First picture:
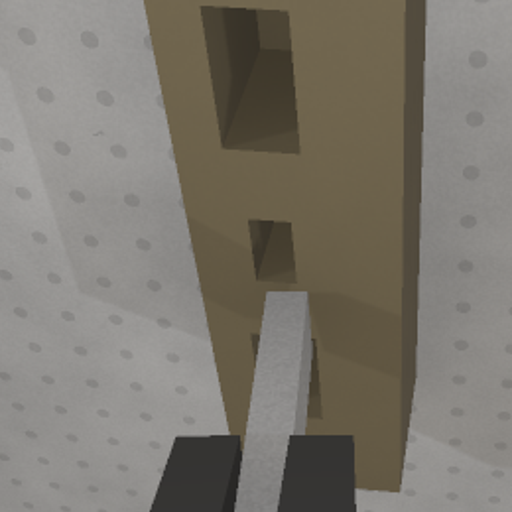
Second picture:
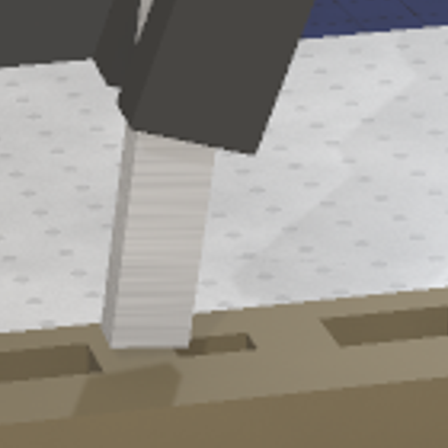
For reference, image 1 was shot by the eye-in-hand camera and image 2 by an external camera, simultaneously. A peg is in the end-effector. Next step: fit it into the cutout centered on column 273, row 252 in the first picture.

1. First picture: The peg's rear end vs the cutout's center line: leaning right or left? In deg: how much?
Right, 5°
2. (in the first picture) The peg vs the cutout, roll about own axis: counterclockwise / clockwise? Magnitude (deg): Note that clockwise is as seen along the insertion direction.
Counterclockwise, 1°
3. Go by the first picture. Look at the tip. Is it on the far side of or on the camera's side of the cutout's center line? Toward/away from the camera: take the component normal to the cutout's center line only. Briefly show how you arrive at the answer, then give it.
The first picture: tip at (290, 321), cutout at (273, 252)
The second picture: tip at (144, 337), cutout at (213, 345)
Let g be the gap along the axis, d the offset away from the first picture's camera, and s the offset to the right in the first picture
s ≈ 6.2 mm
In the first picture it looks 11.0 mm out along the axis: 0.67 g + 0.74 d - 0.02 s = 11.0
In the second picture it looks 1.4 mm out along the axis: 0.92 g + 0.01 d - 0.39 s = 1.4
Solving: g = 4.0 mm, d = 11.4 mm
Answer: Far side
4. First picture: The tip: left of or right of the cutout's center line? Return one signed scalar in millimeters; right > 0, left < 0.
+6.2
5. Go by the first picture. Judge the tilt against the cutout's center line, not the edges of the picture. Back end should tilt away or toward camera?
away
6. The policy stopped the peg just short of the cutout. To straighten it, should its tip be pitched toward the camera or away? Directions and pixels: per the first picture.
Its tip should be pitched toward the camera.
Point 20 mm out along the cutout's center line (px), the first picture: (249, 331)
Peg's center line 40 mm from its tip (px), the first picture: (271, 480)
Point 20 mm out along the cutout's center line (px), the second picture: (212, 236)
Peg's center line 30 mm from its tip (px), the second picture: (165, 178)
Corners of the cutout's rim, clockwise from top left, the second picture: (168, 340), (246, 332), (258, 349), (178, 357)
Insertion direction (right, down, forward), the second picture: [0.03, 0.92, 0.39]
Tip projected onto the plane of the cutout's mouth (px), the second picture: (144, 358)
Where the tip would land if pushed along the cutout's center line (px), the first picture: (294, 306)
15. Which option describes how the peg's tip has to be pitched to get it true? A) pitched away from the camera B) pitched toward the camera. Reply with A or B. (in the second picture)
B
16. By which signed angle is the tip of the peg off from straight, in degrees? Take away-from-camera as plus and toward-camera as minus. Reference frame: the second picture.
+5°
